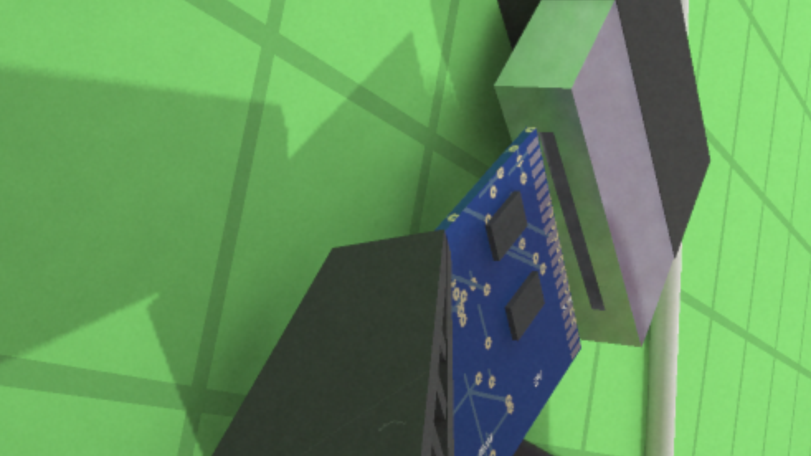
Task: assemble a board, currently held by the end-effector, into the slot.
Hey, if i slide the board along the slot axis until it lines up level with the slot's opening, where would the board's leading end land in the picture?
x=579, y=190
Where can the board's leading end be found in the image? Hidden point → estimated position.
x=555, y=242
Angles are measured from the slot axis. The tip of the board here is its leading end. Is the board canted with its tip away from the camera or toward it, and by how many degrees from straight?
Tip away from the camera, 9.5°
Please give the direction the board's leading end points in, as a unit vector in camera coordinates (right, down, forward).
[0.44, -0.52, 0.73]
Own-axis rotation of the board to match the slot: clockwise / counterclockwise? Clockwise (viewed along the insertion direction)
clockwise
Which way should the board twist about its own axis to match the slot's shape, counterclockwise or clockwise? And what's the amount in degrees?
clockwise, 2.2 degrees
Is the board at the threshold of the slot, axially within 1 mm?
no
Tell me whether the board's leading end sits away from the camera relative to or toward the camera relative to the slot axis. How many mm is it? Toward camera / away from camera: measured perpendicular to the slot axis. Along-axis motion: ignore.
toward, 9.0 mm
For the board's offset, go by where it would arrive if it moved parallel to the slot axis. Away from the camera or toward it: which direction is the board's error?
Toward the camera.
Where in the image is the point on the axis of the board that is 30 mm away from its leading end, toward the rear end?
x=468, y=359
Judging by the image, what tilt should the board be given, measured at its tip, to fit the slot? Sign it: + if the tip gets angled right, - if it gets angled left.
-8.4°
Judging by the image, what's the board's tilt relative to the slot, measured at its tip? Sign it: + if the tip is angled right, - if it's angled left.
8.4°
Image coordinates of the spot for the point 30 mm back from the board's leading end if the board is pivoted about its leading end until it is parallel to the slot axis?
x=487, y=393
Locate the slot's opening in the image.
x=574, y=226
